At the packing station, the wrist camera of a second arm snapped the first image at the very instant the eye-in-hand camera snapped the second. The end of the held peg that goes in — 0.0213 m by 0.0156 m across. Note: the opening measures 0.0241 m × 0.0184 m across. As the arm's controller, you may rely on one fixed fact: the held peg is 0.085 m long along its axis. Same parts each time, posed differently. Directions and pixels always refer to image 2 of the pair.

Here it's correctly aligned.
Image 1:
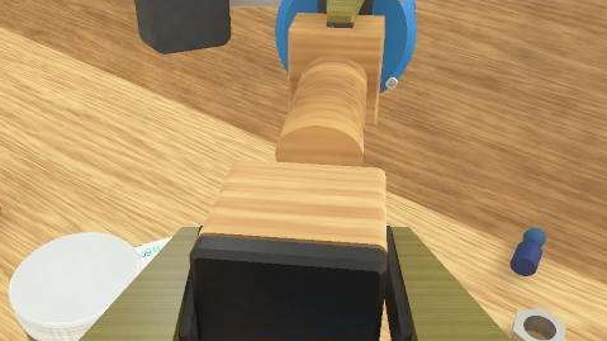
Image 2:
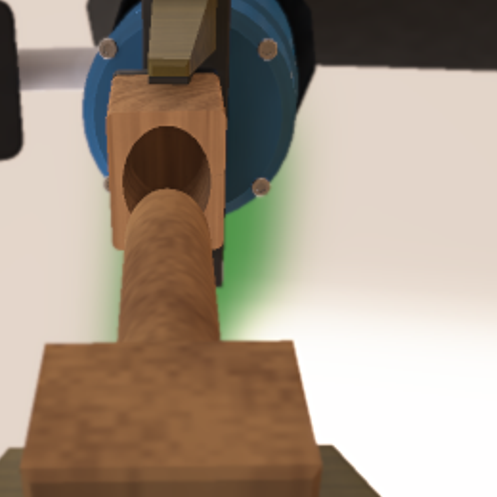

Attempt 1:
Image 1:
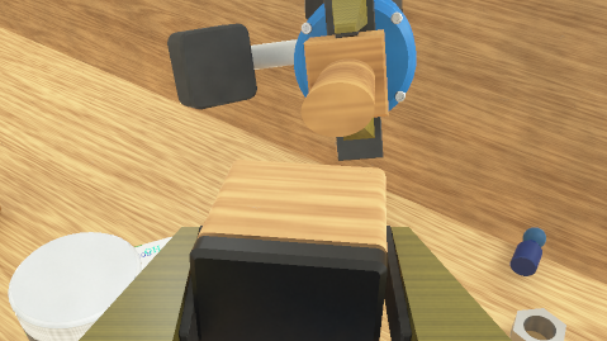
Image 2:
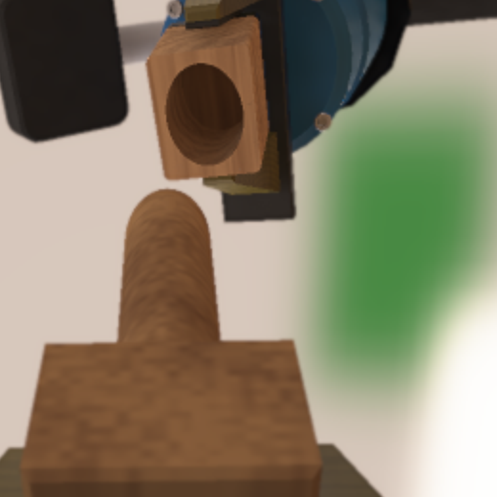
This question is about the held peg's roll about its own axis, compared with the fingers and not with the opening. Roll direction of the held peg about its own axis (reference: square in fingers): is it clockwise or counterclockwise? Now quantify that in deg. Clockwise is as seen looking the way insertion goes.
0 degrees
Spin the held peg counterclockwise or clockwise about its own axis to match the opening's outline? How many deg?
Counterclockwise, 8 degrees
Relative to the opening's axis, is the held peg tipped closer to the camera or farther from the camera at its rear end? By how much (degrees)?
Closer, 4 degrees

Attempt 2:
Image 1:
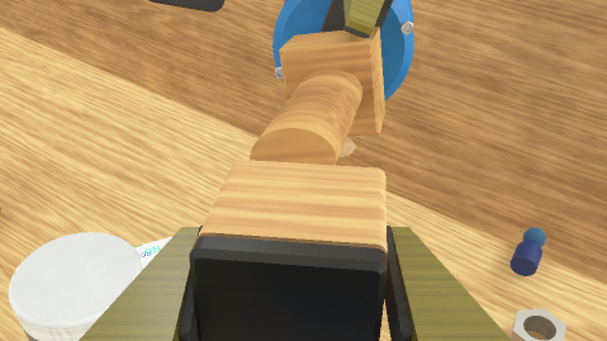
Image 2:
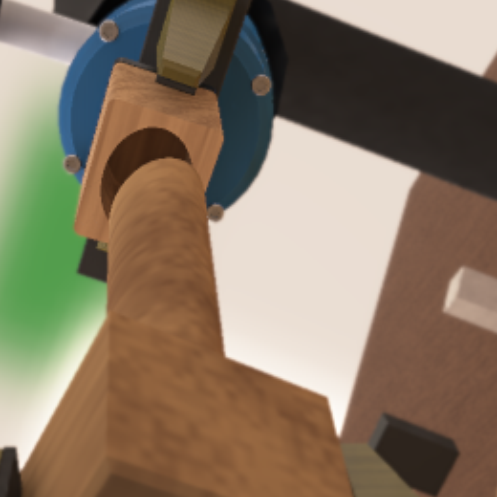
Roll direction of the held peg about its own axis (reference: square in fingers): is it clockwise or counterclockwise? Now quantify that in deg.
Clockwise, 28 degrees
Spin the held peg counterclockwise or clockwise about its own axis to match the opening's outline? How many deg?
Counterclockwise, 9 degrees
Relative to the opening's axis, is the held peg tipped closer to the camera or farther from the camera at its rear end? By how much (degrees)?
Farther, 6 degrees

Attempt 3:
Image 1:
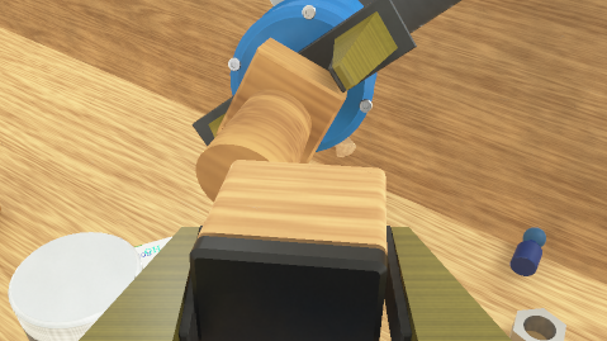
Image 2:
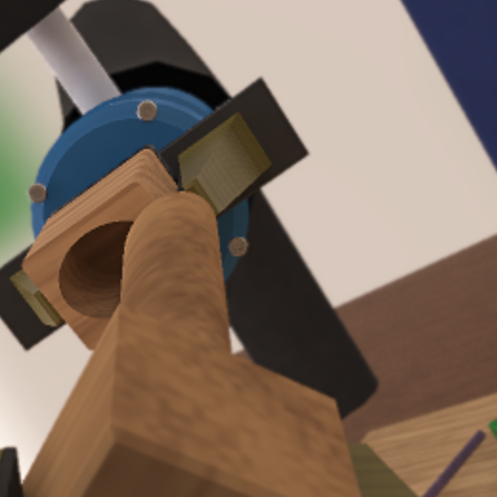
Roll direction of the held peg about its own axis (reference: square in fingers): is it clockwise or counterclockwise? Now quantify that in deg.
Clockwise, 28 degrees
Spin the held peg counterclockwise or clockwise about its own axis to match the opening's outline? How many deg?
Clockwise, 27 degrees
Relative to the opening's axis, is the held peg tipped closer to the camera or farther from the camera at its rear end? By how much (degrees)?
Farther, 5 degrees
